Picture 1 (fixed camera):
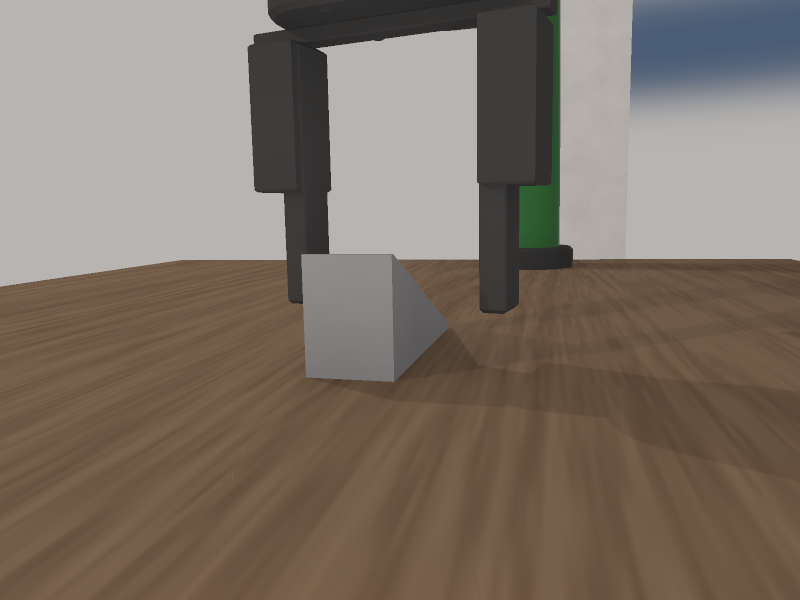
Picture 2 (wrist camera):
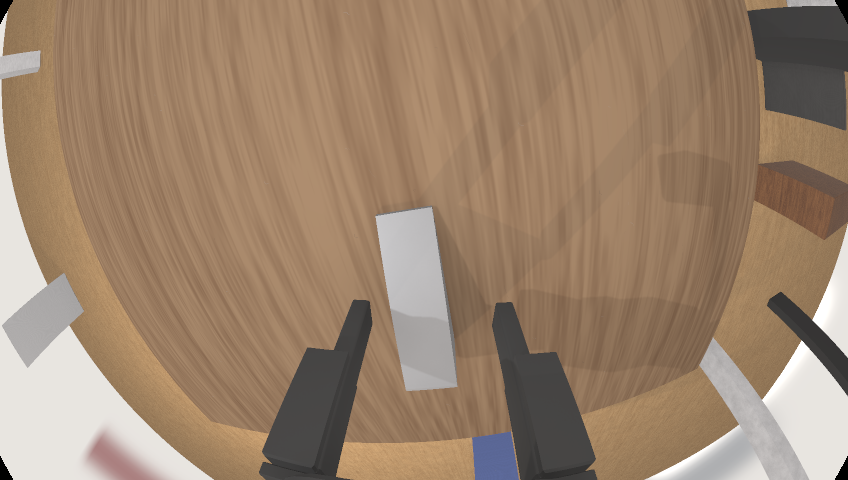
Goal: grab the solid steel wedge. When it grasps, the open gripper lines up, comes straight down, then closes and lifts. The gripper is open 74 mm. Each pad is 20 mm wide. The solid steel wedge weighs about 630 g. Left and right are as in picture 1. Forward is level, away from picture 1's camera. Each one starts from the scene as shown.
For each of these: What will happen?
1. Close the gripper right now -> It's held firmly, and lifts cleanly.
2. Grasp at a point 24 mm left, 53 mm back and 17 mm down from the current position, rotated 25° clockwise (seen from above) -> A finger catches its edge, and pushes it aside.
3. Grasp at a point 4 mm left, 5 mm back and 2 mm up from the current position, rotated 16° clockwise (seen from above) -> It slips out of the fingers as they lift.
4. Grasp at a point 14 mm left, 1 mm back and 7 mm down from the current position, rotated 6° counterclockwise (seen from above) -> It's held firmly, and lifts cleanly.
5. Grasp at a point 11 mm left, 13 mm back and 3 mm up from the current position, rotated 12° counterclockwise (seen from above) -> It's held firmly, and lifts cleanly.
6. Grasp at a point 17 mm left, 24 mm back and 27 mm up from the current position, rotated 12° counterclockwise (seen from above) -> The fingers miss it, and close on air.
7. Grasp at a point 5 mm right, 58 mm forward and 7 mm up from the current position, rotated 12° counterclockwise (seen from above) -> The fingers miss it, and close on air.
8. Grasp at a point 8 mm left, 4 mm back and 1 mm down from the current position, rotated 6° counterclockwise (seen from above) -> It's held firmly, and lifts cleanly.
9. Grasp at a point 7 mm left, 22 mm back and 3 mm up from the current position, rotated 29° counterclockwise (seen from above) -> It swings in the fingers, since they grip too far from its center of mass.
